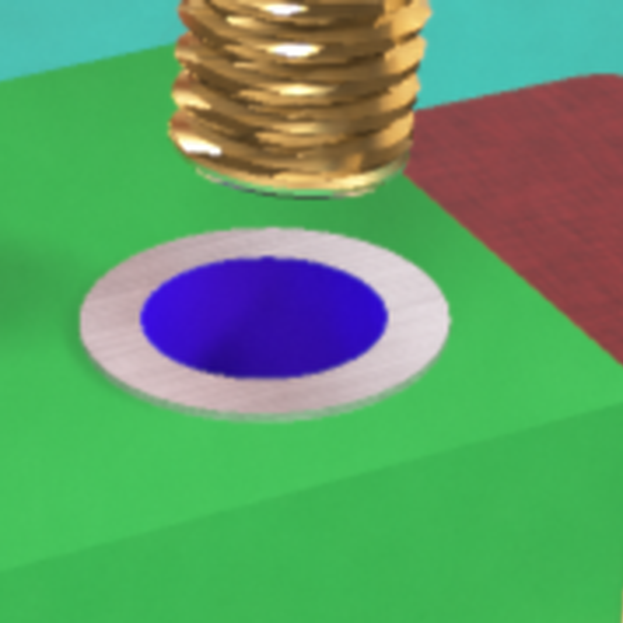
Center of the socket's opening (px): [264, 316]
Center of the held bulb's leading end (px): [288, 151]
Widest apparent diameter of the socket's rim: 248 px
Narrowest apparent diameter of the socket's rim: 123 px
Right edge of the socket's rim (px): [388, 315]
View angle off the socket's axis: 60°
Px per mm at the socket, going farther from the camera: 4.6
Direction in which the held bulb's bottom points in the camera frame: [-0.07, 0.81, 0.57]
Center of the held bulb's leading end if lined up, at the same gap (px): [263, 140]
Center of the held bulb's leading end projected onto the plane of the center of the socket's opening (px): [288, 328]
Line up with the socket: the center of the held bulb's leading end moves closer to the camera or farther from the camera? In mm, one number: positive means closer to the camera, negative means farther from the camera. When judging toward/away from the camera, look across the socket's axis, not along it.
-2.7
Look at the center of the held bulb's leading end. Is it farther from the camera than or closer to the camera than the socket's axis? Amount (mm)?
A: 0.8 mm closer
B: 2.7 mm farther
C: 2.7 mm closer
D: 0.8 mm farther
C
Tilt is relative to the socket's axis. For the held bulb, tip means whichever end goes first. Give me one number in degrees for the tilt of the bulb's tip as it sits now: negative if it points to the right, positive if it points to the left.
+5°
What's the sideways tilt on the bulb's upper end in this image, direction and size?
Right, 5°
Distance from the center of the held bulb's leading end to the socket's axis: 3.8 mm
